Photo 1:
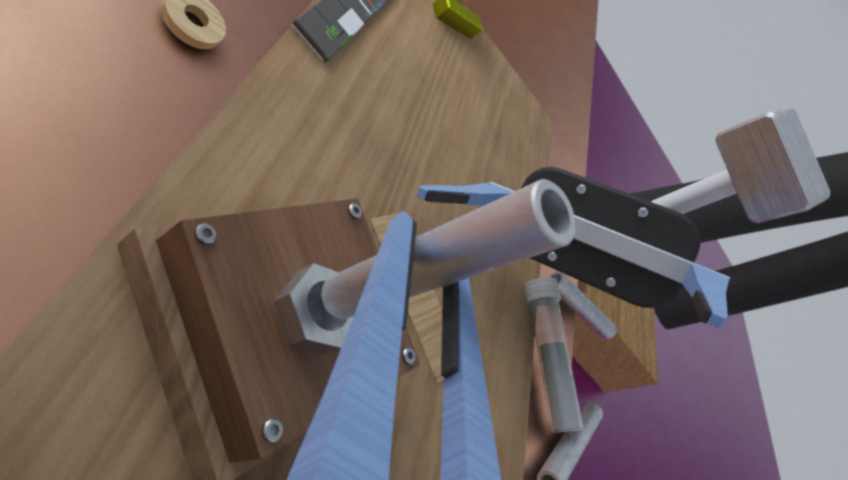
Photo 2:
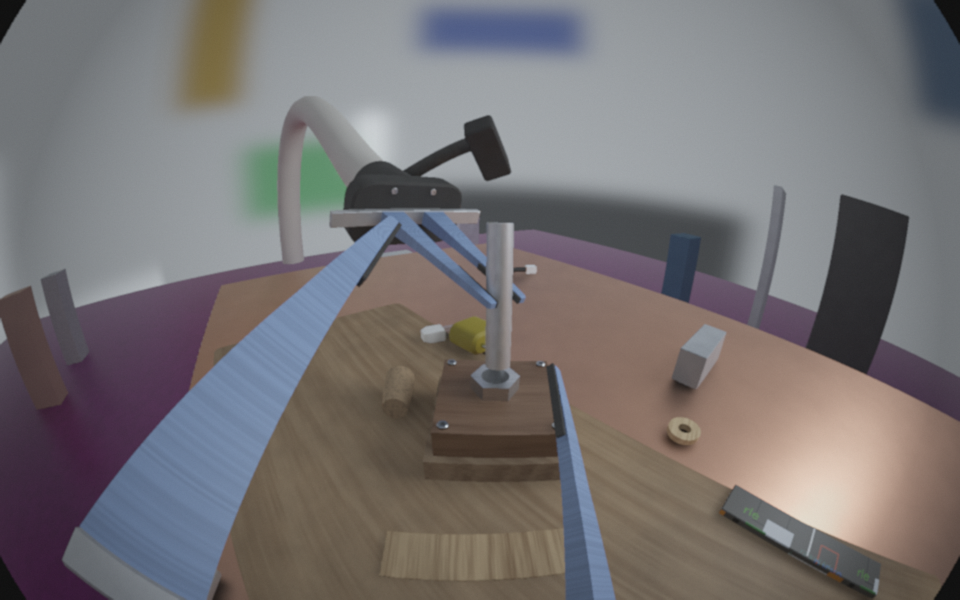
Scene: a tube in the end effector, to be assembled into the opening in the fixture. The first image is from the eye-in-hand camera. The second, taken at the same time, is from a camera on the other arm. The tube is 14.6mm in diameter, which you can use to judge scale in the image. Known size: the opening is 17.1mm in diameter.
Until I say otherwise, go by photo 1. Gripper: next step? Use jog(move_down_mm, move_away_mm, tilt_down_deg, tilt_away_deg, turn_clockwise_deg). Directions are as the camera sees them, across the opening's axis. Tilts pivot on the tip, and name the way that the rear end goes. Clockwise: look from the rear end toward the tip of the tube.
jog(1.1, 0.1, -1, 8, 0)

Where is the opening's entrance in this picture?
(328, 305)

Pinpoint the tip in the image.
(341, 296)

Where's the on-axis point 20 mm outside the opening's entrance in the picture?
(369, 288)

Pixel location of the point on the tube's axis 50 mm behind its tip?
(449, 253)

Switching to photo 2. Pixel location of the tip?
(497, 365)

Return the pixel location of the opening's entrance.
(495, 375)

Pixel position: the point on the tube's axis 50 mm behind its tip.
(499, 281)

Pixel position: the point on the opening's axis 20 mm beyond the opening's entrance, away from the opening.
(496, 346)

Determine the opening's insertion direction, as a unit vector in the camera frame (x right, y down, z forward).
[-0.02, 0.94, 0.35]

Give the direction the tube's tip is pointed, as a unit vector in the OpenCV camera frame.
[0.00, 0.97, 0.23]

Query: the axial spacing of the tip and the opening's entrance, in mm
7.5 mm

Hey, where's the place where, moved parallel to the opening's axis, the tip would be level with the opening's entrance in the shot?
(497, 375)

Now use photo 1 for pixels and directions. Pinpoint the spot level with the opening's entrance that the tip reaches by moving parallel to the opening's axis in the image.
(327, 302)

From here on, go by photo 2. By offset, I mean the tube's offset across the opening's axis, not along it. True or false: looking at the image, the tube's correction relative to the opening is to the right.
False
